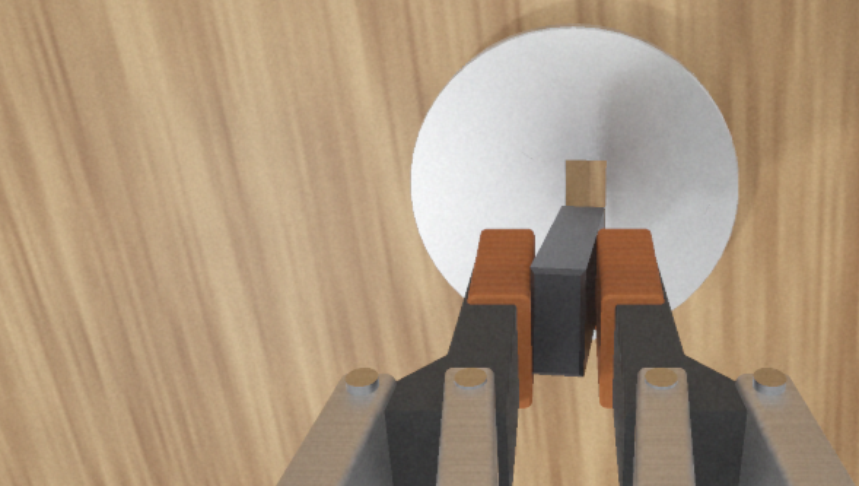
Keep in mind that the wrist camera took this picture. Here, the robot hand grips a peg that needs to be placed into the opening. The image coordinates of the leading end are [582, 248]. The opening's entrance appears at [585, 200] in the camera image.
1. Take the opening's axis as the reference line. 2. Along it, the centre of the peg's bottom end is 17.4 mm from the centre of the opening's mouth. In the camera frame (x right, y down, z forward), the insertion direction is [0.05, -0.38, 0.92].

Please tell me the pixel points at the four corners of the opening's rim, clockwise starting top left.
[564, 159], [606, 160], [605, 239], [565, 238]

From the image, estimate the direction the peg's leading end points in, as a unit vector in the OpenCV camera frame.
[0.11, -0.27, 0.96]

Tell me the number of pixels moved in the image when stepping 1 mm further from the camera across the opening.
4.0

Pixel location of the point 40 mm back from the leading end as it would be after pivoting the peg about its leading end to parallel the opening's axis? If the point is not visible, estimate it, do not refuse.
[576, 334]

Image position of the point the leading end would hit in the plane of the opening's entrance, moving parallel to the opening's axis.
[584, 220]

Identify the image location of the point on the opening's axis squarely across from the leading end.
[583, 226]

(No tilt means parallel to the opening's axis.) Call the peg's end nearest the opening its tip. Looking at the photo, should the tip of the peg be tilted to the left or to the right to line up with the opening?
To the left.

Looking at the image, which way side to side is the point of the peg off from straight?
Right

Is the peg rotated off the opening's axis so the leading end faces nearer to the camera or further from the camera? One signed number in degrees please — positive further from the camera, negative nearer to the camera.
6

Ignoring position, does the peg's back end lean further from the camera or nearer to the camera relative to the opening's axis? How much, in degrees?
Nearer, 6°

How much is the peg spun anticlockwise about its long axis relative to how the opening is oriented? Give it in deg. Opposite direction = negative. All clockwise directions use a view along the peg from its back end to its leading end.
0

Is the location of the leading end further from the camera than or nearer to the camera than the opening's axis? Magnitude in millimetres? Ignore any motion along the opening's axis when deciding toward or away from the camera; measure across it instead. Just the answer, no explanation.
Further, 5.2 mm

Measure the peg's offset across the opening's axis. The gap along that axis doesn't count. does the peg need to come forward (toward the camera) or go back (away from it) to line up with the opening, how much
forward, 5.2 mm
